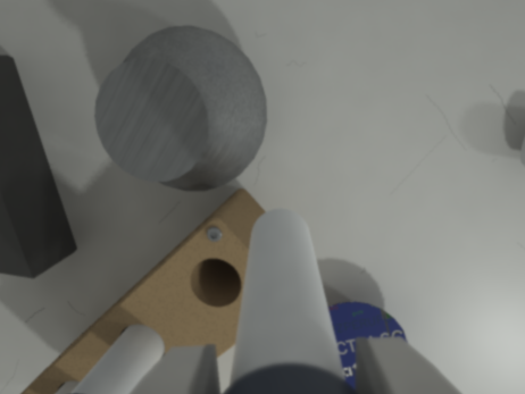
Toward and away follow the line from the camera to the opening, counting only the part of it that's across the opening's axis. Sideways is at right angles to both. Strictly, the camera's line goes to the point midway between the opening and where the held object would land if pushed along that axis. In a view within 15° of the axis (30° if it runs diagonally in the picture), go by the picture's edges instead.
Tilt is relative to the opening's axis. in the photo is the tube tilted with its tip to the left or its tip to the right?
left
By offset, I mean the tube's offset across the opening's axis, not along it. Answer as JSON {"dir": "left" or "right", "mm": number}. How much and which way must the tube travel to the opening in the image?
{"dir": "left", "mm": 13}
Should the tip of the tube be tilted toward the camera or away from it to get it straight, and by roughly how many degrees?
Toward the camera, 4°
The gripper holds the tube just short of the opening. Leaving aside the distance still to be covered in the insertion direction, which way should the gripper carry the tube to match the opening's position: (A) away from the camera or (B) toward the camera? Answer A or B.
A
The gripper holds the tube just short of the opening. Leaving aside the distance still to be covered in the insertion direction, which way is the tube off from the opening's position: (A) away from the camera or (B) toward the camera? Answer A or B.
B
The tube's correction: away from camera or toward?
Away from the camera.
